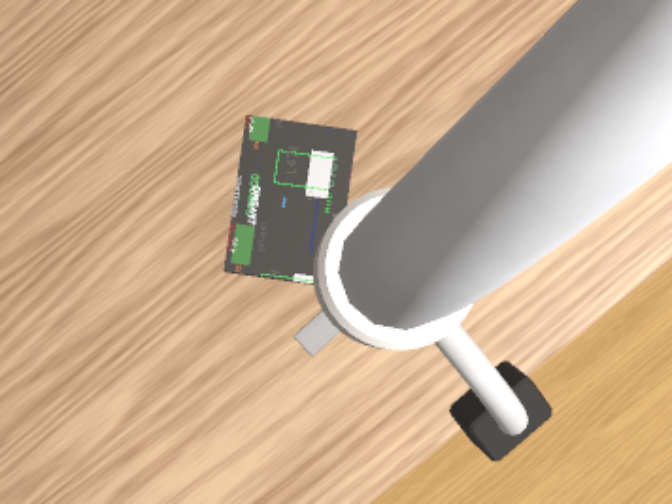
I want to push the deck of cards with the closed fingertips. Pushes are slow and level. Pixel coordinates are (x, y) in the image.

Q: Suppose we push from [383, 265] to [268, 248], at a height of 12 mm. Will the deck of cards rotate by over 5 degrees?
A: Yes.
